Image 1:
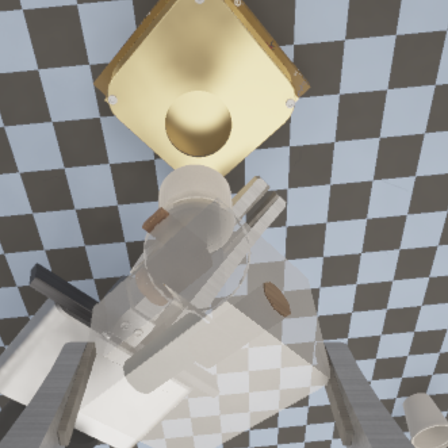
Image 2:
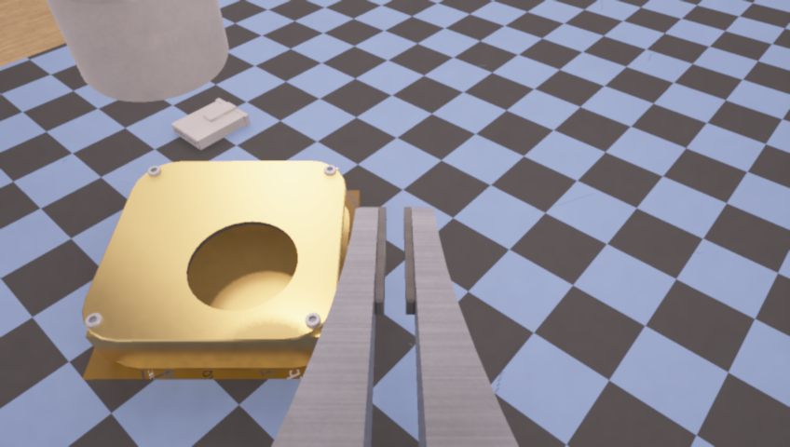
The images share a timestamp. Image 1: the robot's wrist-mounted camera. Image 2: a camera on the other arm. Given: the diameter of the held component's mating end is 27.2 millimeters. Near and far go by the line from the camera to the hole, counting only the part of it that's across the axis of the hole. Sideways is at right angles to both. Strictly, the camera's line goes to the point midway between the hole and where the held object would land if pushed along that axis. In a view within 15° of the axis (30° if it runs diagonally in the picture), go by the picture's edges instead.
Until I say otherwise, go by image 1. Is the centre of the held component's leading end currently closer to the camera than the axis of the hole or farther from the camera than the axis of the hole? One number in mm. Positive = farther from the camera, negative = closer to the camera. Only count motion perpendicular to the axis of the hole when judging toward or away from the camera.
-2.4
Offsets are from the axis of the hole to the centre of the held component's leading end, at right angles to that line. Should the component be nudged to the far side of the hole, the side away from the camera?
Yes
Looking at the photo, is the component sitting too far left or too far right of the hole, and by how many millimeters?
Too far left, 0.8 mm
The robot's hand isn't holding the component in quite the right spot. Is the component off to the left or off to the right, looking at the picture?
It's off to the left.
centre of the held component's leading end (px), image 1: (194, 196)
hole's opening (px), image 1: (198, 125)
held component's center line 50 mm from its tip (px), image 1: (198, 281)
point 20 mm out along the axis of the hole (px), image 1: (198, 146)
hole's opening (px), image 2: (242, 263)
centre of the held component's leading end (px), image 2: (158, 61)
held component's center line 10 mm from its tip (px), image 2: (141, 13)
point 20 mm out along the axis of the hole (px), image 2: (225, 216)
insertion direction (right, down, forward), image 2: [0.01, 0.65, 0.76]
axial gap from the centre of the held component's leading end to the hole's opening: 64.5 mm
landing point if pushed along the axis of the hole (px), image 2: (235, 259)
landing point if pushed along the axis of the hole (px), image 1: (196, 120)
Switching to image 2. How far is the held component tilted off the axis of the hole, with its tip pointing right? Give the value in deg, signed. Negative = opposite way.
-2
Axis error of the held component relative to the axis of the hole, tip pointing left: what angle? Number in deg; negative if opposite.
2
